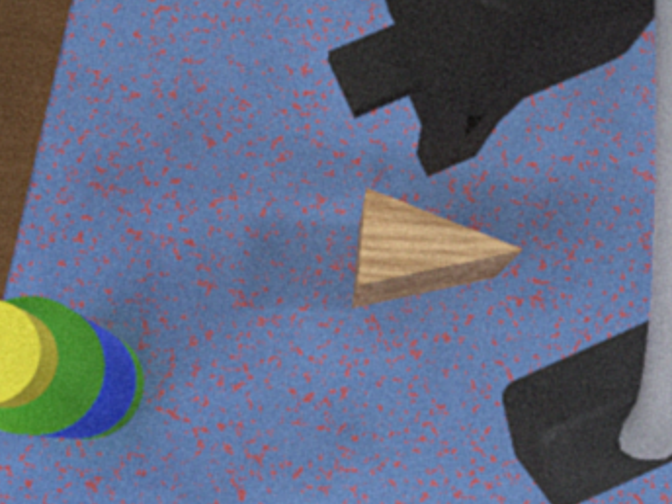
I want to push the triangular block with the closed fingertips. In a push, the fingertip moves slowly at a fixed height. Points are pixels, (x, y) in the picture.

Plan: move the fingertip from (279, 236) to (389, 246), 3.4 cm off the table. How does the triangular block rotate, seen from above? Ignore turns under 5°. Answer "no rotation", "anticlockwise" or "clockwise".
no rotation
